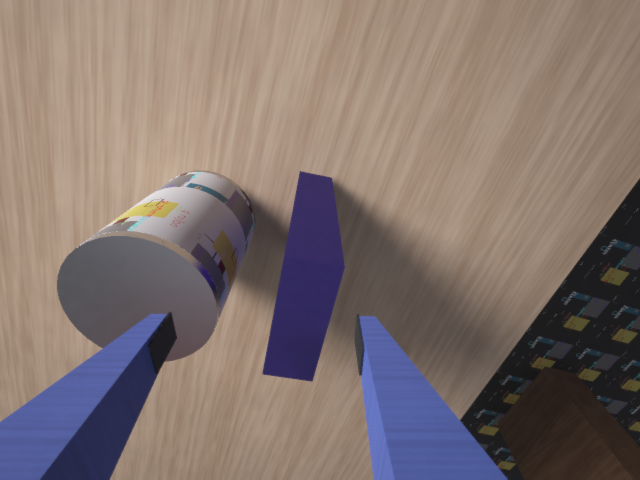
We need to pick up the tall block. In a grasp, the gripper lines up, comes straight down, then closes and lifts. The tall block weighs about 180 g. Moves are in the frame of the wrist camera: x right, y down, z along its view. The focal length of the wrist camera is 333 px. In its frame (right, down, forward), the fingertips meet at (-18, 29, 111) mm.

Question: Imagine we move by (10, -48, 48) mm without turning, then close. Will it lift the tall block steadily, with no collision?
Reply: No

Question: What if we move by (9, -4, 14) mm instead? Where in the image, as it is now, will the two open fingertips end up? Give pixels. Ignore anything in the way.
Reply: (215, 303) and (376, 305)

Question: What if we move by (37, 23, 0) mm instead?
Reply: (287, 394) and (466, 395)

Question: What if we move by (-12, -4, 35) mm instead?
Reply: (181, 295) and (319, 297)

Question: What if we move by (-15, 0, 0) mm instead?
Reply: (128, 324) and (310, 326)
